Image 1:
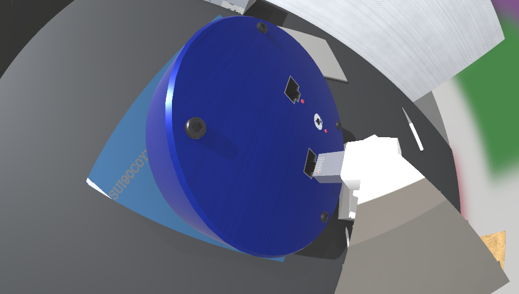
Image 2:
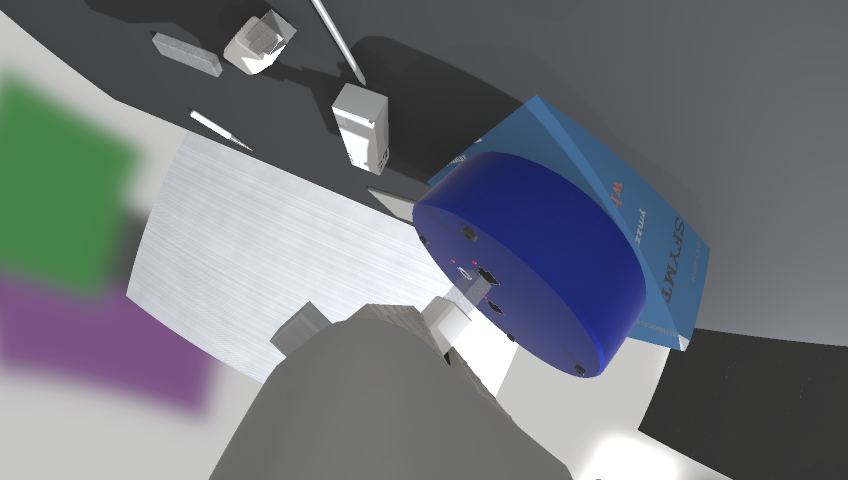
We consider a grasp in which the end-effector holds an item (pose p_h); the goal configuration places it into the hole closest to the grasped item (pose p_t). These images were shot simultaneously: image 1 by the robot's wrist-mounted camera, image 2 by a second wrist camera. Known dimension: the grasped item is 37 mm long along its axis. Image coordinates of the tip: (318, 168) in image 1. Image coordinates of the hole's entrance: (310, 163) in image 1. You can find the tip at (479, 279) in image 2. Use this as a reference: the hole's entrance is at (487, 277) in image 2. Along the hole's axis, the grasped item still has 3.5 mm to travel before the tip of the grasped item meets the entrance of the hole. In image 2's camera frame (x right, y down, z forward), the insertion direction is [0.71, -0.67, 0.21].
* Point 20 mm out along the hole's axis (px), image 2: (453, 313)
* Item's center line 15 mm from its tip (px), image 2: (454, 308)
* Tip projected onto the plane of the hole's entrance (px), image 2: (485, 273)
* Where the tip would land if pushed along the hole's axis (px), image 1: (312, 169)
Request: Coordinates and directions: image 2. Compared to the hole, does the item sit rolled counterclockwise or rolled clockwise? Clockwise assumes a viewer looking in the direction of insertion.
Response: Clockwise
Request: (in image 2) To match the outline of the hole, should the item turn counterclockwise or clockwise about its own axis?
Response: Counterclockwise
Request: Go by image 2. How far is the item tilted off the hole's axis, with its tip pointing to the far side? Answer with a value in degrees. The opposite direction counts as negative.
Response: +2
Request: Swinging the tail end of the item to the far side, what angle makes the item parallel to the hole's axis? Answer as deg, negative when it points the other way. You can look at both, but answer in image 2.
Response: +2
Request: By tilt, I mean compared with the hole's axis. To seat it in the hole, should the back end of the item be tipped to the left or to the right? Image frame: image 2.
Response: left
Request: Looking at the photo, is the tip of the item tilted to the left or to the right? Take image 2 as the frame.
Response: To the left.
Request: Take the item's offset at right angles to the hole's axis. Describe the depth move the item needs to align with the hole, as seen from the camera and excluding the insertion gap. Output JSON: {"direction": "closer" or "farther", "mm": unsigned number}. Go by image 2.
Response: {"direction": "farther", "mm": 2.4}
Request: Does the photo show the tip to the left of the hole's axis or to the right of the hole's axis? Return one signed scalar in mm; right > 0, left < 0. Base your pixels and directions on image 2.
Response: -1.8
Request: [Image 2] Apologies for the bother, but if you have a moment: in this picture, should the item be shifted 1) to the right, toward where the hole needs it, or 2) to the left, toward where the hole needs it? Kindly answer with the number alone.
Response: 1
